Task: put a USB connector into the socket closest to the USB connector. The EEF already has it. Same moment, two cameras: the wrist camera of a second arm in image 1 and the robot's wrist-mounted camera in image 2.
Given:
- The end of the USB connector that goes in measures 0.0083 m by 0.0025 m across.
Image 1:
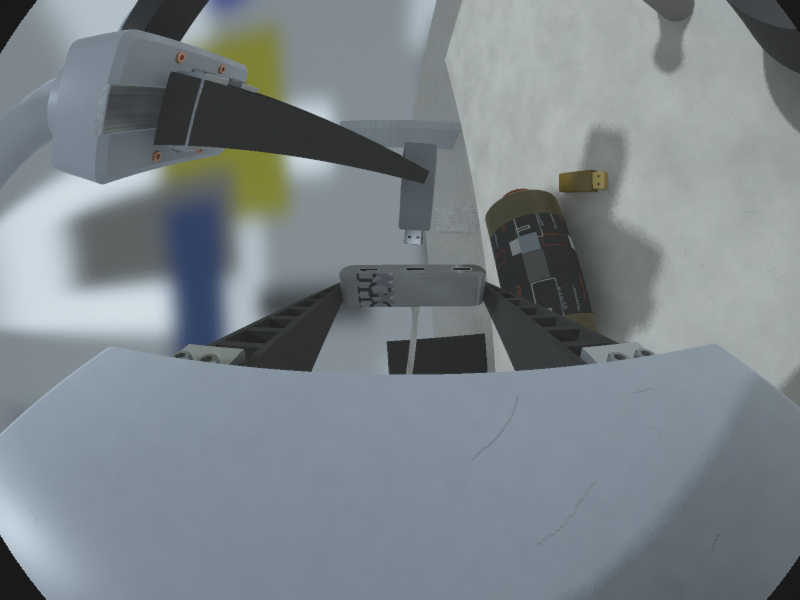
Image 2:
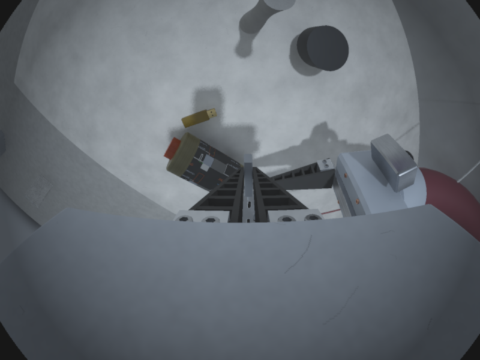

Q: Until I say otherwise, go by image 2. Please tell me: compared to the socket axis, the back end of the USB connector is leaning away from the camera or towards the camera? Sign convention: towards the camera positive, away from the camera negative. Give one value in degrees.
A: -4
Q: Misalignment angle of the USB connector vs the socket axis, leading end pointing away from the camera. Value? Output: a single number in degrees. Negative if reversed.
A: -4
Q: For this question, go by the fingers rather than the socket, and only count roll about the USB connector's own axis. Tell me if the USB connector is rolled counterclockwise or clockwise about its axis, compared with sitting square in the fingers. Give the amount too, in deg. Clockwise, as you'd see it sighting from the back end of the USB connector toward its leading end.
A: Can't tell exactly from this view: probably between 24 degrees clockwise and 4 degrees counterclockwise. A closer look or another angle would help.
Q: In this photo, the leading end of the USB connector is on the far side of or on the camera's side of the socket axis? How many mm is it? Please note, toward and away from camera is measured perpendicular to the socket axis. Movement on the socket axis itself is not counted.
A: 1.0 mm to the camera's side
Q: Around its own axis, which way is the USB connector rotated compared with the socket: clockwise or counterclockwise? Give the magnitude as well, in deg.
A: Hard to tell from this view: probably between 18 degrees clockwise and 10 degrees counterclockwise. A closer look or another angle would help.
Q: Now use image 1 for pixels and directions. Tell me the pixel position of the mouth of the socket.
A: (415, 269)
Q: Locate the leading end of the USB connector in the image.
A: (412, 243)
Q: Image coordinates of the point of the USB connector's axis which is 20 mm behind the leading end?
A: (416, 198)
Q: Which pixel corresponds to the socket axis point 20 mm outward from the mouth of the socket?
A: (415, 225)
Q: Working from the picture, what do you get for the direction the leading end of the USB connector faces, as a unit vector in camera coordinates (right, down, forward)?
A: [-0.07, 0.87, 0.49]
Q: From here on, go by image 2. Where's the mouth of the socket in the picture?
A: (249, 204)
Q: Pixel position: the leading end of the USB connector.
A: (248, 197)
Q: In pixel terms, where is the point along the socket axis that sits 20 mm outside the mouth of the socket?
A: (248, 190)
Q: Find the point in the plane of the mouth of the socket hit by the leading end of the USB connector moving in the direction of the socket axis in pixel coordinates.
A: (249, 205)
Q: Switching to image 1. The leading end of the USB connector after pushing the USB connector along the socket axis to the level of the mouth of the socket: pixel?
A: (413, 269)
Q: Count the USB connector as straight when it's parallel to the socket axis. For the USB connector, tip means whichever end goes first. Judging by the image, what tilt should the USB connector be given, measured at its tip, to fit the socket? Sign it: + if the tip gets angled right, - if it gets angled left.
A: 5°
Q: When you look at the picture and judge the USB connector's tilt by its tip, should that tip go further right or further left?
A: The tip should go further right.
